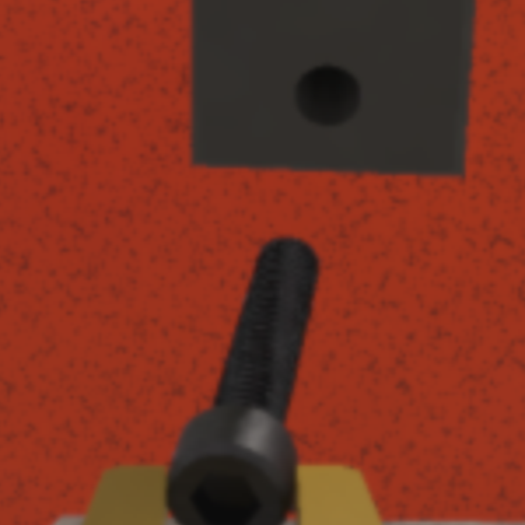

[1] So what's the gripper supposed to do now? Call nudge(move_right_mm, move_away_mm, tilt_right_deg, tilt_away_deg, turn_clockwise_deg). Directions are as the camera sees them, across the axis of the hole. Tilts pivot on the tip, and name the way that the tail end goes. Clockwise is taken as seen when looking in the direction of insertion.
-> nudge(2.6, -5.0, 5, 1, 0)

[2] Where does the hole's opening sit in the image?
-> [327, 95]

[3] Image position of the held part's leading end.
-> [288, 263]

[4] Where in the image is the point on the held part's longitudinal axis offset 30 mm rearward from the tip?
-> [236, 460]

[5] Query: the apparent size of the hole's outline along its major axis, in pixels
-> 67 px

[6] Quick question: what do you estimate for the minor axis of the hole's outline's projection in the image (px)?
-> 61 px

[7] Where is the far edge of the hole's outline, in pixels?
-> [325, 126]

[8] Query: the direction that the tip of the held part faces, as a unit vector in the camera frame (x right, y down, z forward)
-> [0.14, -0.35, 0.93]

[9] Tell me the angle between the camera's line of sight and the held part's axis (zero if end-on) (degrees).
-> 30.1°

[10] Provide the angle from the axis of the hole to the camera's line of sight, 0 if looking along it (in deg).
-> 25.7°

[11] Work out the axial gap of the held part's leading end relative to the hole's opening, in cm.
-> 2.5 cm

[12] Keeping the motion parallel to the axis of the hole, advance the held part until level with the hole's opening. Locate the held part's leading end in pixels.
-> [299, 138]

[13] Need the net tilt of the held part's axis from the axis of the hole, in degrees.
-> 5.2°
